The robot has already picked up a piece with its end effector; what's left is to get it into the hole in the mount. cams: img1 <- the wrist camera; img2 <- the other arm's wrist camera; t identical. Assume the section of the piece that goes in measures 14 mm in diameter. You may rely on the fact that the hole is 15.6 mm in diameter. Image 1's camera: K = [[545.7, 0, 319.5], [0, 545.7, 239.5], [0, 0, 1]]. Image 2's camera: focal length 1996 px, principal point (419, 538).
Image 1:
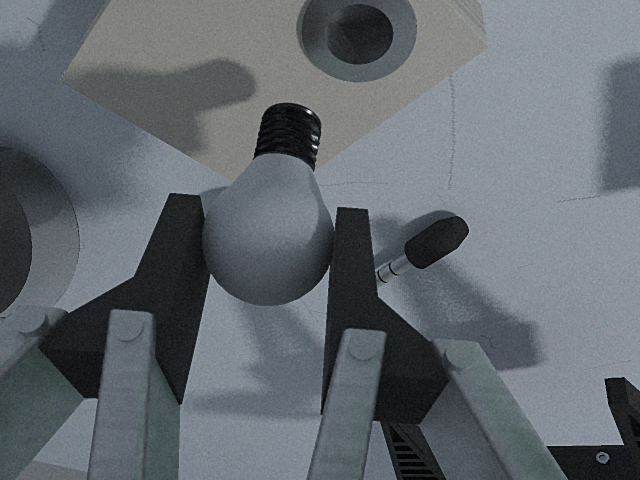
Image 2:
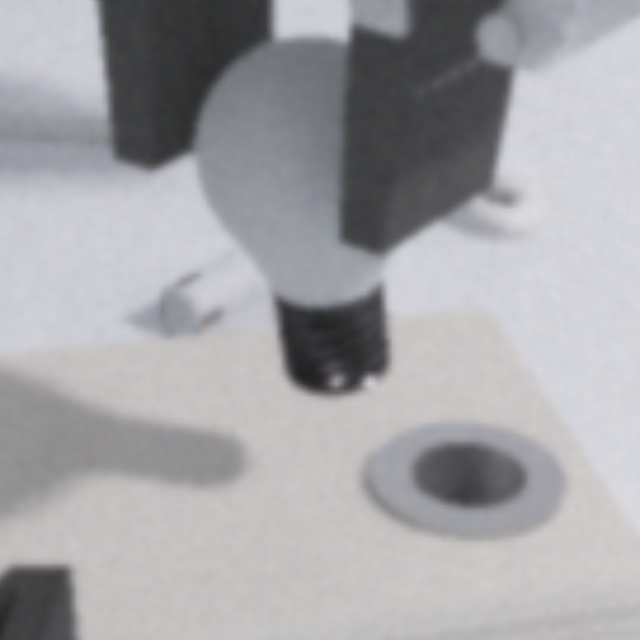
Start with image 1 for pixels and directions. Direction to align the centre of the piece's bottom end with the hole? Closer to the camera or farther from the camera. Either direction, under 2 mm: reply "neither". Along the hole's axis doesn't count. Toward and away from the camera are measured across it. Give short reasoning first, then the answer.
Image 1: leading end at (292, 121), hole at (358, 35)
Image 2: leading end at (337, 367), hole at (468, 474)
Let g be the gap along the axis, d the offset away from image 1's camera, and s the offset to the right in image 1
s ≈ -13.2 mm
In image 1 it looks 18.4 mm out along the axis: 0.57 g + 0.82 d + 0.07 s = 18.4
In image 2 it looks 11.9 mm out along the axis: 0.83 g - 0.48 d - 0.28 s = 11.9
Solving: g = 16.8 mm, d = 11.9 mm
So: closer

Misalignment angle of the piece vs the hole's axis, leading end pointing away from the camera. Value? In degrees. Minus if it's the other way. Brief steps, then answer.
Leading end at (292, 121)
30 mm back along its center line: (269, 238)
If it were straight, that would be at (278, 227)
The difference has a component of 13.0 px farther from the camera
At about 2.91 px/mm, that's 13.0 / 2.91 = 4.5 mm
Its back end leans asin(4.5 / 30) = 9° that way, so its leading end points closer to the camera
So: -9

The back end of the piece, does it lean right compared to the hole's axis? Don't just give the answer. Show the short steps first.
Leading end at (292, 121)
30 mm back along its center line: (269, 238)
If it were straight, that would be at (278, 227)
The difference has a component of 9.4 px left
At about 5.03 px/mm, that's 9.4 / 5.03 = 1.9 mm
Its back end leans asin(1.9 / 30) = 4° that way, so its leading end points right
So: no

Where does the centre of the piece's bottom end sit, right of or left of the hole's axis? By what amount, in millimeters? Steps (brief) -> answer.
Leading end at (292, 121), hole at (358, 35)
Gap along the axis ≈ 16.8 mm
Pushed straight in, it lands at (298, 73)
Its miss has a component of 56.2 px left
Scale that way ≈ 4.25 px/mm
Offset = 56.2 / 4.25 = 13.2 mm
So: left, 13.2 mm
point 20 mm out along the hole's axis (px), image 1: (356, 94)
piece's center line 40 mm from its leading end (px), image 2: (301, 77)
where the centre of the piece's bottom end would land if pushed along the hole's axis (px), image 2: (333, 477)
